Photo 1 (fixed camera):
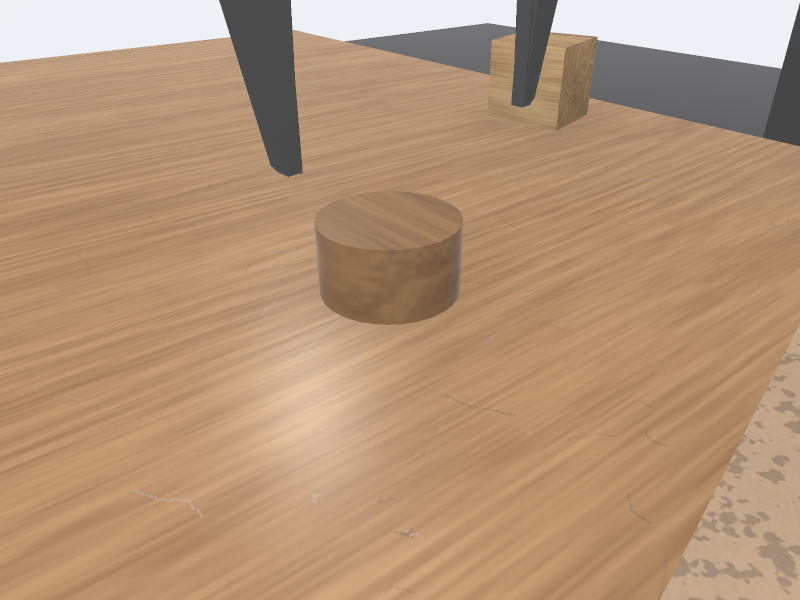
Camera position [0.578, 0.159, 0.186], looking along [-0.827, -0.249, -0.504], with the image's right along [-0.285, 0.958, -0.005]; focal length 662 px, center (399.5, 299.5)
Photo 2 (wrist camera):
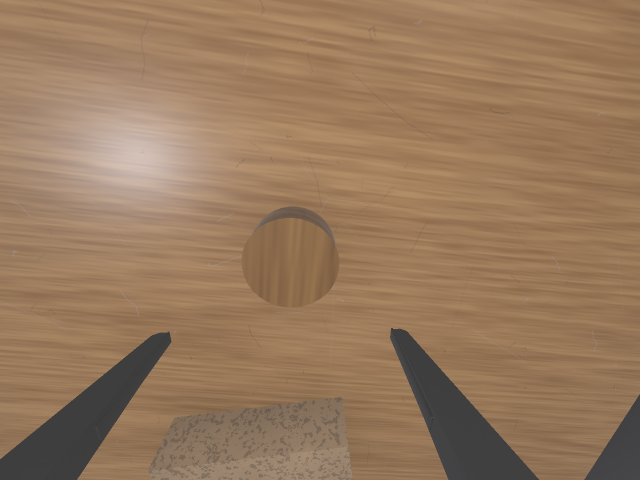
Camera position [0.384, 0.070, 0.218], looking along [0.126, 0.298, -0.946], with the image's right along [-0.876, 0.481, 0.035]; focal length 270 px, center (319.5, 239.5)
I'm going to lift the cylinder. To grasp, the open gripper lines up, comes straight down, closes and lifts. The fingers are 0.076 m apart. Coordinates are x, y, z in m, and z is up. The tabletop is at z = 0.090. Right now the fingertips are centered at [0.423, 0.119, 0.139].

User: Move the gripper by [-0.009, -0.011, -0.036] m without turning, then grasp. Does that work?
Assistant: Yes.

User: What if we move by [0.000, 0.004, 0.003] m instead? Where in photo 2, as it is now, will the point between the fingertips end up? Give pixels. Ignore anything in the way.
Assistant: [287, 350]

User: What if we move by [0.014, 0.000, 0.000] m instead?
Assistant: [248, 351]

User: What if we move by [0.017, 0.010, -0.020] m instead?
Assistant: [264, 338]
